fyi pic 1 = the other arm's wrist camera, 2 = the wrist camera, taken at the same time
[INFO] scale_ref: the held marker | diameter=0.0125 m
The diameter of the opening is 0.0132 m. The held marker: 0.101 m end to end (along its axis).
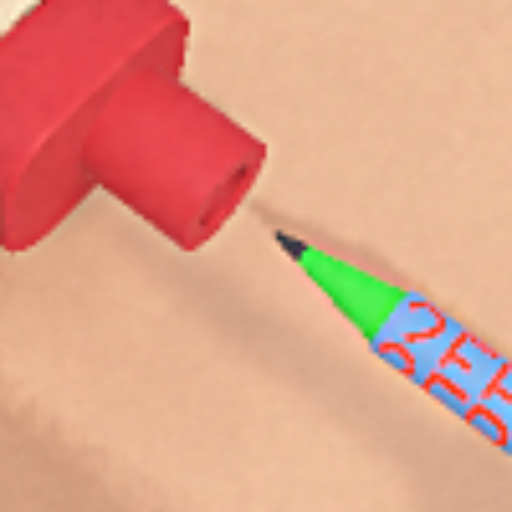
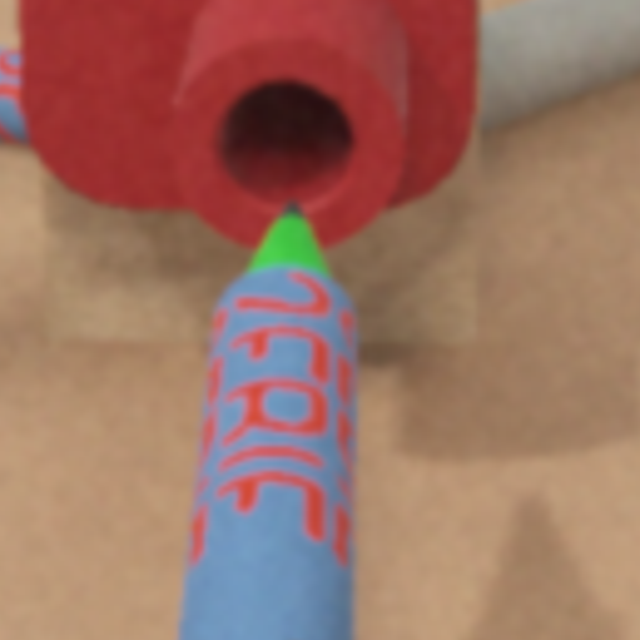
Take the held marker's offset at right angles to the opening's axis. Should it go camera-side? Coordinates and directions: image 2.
Yes.
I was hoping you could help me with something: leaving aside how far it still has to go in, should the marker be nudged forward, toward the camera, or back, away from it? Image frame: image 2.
forward
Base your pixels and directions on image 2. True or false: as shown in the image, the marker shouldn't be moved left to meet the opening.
False
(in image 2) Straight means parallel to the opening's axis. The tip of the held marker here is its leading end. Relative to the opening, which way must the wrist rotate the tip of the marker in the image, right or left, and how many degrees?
Right, 2 degrees
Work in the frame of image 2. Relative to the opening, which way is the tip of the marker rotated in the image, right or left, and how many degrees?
Left, 2 degrees
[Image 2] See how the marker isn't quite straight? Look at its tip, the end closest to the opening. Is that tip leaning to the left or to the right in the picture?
Left
